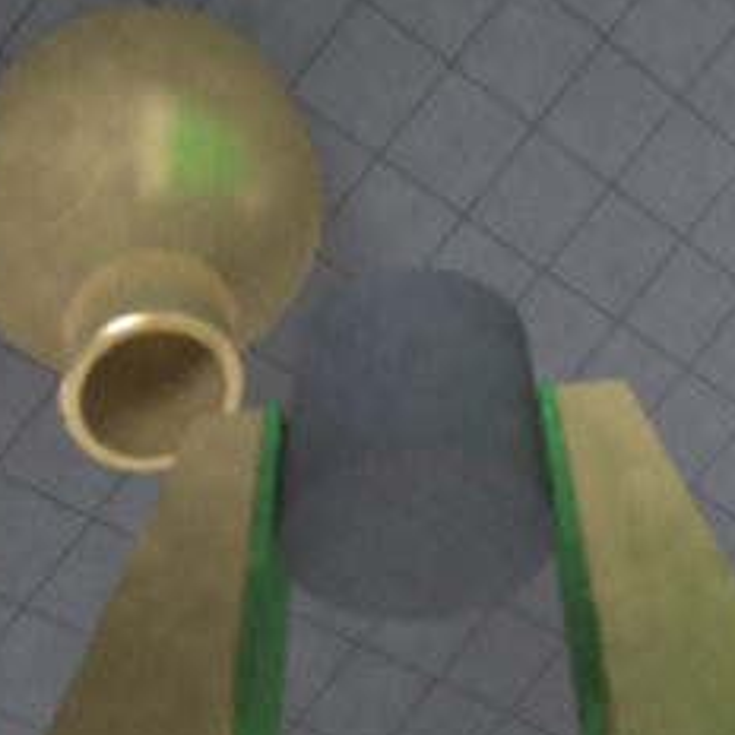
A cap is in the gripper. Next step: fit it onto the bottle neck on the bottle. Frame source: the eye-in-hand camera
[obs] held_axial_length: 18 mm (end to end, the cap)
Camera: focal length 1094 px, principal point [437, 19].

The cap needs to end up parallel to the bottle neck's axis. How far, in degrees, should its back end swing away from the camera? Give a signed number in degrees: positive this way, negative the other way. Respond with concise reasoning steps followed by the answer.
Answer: If it were straight, the cap would be seen about 34° from end-on
It's seen about 48° from end-on
Its back end leans 48 - 34 = 14° away from the camera, so its leading end points toward the camera
=> -14
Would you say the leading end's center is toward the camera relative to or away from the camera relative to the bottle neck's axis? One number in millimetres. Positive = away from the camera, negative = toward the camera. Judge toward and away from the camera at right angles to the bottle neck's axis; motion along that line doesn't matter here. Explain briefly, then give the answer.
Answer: Leading end at [411, 350], bottle neck at [154, 395]
Gap along the axis ≈ 8.3 mm
Pushed straight on, it lands at [389, 303]
Its miss has a component of 21.6 px toward the camera
Scale that way ≈ 9.62 px/mm
Offset = 21.6 / 9.62 = 2.2 mm
=> -2.2
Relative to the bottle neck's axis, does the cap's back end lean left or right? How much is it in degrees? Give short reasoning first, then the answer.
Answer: Leading end at [411, 350]
10 mm back along its center line: [414, 450]
If it were straight, that would be at [442, 419]
The difference has a component of 32.5 px left
At about 12.87 px/mm, that's 32.5 / 12.87 = 2.5 mm
Its back end leans asin(2.5 / 10) = 14° that way, so its leading end points right
=> left, 14°
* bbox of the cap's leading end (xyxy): [294, 264, 527, 427]
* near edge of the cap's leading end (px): [390, 266]
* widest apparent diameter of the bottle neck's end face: 185 px
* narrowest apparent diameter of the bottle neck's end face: 153 px
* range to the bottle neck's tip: 10.6 cm
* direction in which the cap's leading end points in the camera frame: [-0.05, -0.52, 0.85]
